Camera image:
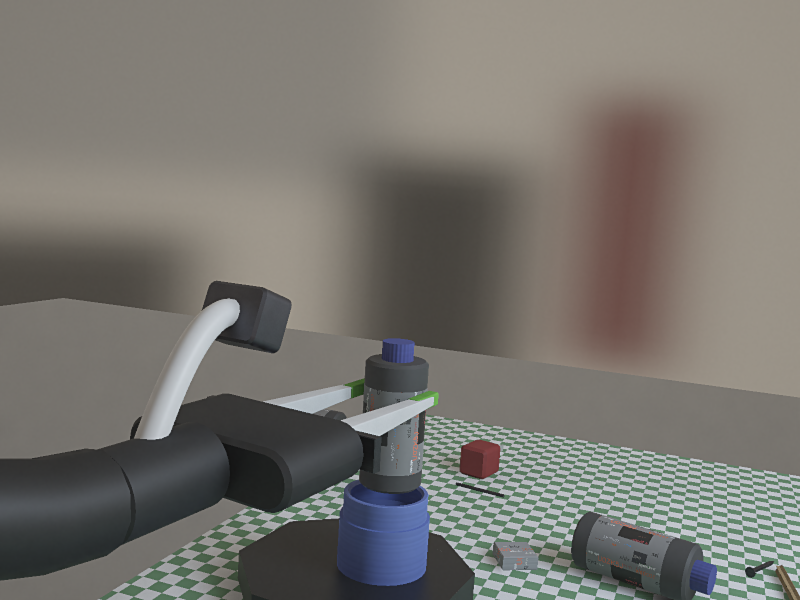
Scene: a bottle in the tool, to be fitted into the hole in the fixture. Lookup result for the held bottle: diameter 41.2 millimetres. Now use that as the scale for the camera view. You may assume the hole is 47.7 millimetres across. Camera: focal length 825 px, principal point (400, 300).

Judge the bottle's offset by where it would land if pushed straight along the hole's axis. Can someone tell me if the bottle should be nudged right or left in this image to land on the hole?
It should be nudged left.

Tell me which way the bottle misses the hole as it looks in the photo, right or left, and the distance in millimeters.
Right, 2.1 millimeters

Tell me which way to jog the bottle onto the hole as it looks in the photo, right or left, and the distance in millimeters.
Left, 2.1 millimeters
